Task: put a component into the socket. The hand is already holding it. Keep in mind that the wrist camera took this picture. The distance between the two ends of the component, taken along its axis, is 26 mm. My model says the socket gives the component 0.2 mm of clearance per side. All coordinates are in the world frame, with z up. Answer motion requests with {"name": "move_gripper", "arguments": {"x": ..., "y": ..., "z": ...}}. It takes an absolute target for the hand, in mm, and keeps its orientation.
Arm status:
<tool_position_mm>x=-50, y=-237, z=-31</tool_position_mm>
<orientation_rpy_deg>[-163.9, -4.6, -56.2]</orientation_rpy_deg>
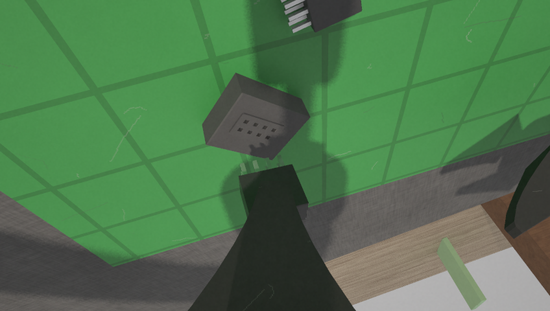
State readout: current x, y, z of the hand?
x=-50, y=-237, z=-31
